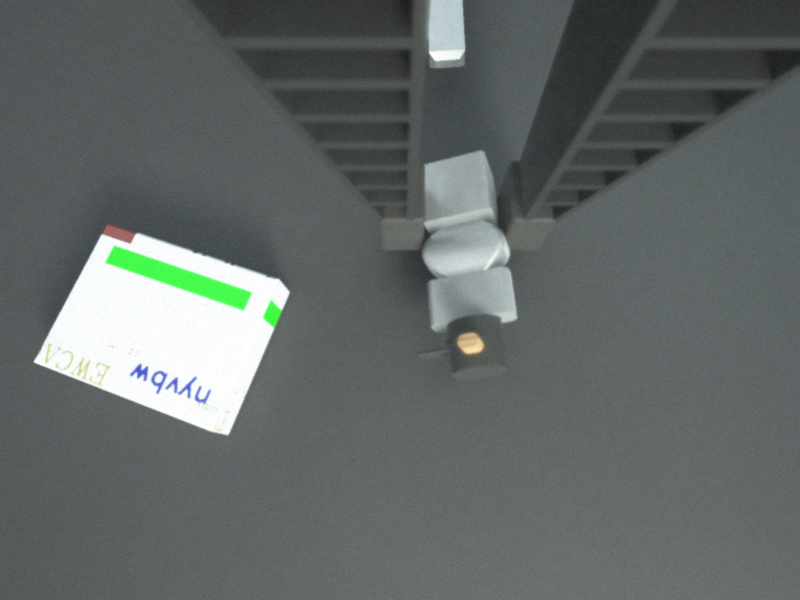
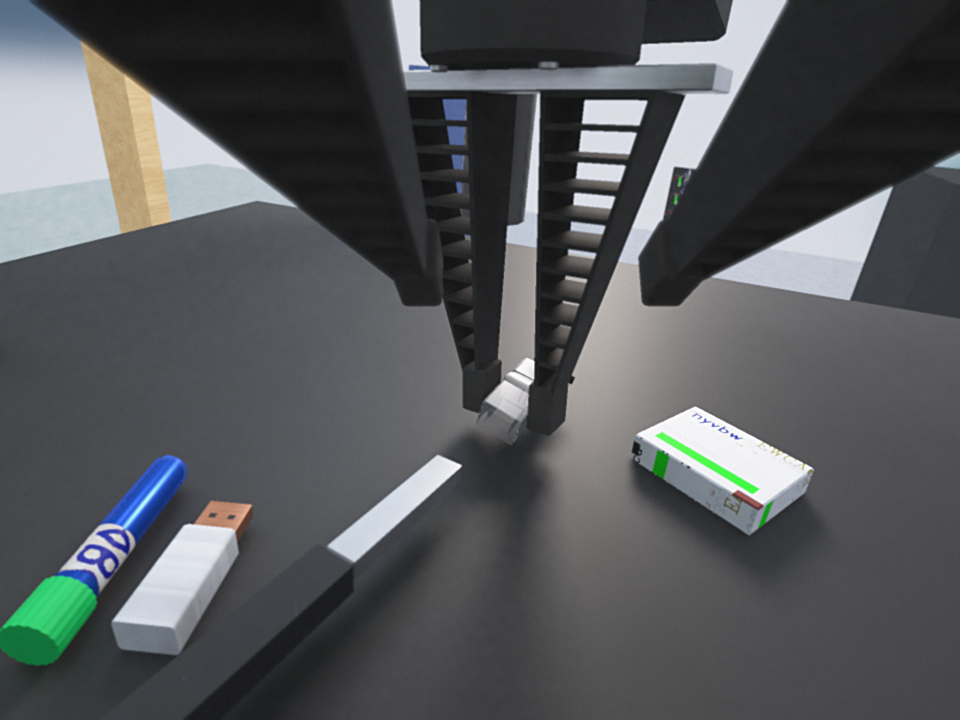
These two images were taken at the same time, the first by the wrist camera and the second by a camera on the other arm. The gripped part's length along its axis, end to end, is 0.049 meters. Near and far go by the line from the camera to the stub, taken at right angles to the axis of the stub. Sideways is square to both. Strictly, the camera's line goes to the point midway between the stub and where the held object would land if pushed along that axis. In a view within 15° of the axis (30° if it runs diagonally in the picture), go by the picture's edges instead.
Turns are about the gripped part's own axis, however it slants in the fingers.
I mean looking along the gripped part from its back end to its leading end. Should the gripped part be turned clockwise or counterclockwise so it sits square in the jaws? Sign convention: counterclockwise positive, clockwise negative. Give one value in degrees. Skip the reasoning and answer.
-19

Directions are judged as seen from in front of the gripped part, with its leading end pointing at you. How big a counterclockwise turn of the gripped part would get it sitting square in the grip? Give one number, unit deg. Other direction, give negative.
+19

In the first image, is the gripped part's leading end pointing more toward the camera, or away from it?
away
